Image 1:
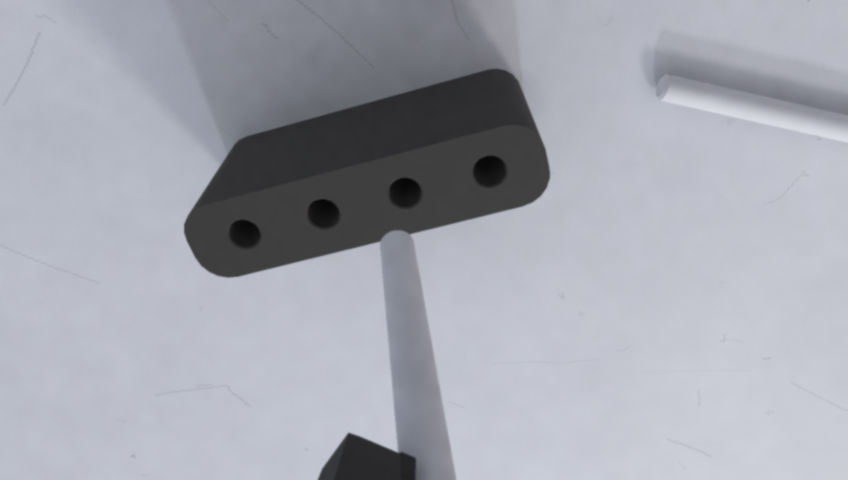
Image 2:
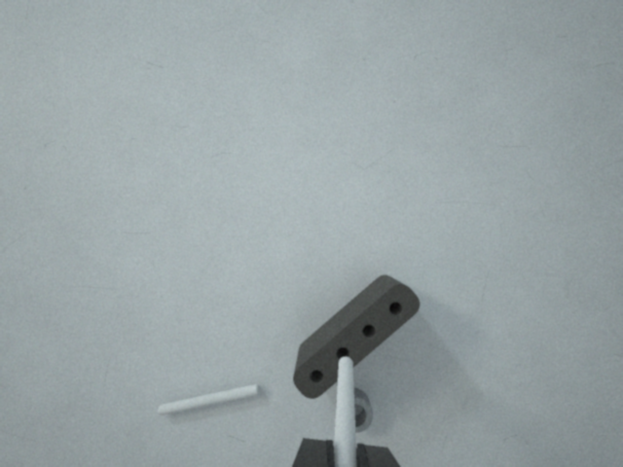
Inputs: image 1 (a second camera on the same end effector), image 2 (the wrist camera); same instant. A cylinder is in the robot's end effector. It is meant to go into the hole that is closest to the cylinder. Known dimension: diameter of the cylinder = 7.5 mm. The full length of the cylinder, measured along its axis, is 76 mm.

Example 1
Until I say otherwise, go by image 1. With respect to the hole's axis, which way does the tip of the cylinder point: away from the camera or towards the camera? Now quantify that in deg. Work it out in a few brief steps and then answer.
If it were straight, the cylinder would be seen about 30° from end-on
It's seen about 29° from end-on
Its rear end leans 30 - 29 = 1° towards the camera, so its tip points away from the camera
=> 1 deg away
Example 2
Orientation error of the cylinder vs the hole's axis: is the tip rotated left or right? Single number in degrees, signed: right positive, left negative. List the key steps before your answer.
Tip at x=396, y=243
50 mm back along its center line: x=417, y=396
If it were straight, that would be at x=385, y=401
The difference has a component of 31.7 px right
At about 6.4 px/mm, that's 31.7 / 6.4 = 5.0 mm
Its rear end leans asin(5.0 / 50) = 6° that way, so its tip points left
=> -6
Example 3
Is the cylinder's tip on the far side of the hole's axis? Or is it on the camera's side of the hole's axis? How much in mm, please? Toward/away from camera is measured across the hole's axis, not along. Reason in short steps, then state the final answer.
Image 1: tip at x=396, y=243, hole at x=405, y=193
Image 2: tip at x=345, y=362, hole at x=343, y=354
Let g be the gap along the axis, d the offset away from image 1's camera, and s the offset to the right in image 1
s ≈ -1.1 mm
In image 1 it looks 11.2 mm out along the axis: 0.43 g + 0.9 d + 0.01 s = 11.2
In image 2 it looks 4.6 mm out along the axis: 0.35 g - 0.92 d + 0.16 s = 4.6
Solving: g = 20.6 mm, d = 2.6 mm
=> 2.6 mm to the far side
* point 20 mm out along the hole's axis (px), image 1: x=402, y=232
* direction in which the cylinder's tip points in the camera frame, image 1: [-0.10, -0.48, 0.87]
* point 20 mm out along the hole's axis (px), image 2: x=345, y=367
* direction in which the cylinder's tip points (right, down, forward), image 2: [0.11, -0.05, 0.99]
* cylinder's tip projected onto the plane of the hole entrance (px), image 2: x=343, y=349
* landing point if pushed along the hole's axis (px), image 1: x=400, y=202
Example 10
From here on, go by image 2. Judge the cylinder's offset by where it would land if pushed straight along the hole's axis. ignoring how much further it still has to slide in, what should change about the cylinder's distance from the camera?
make it farther
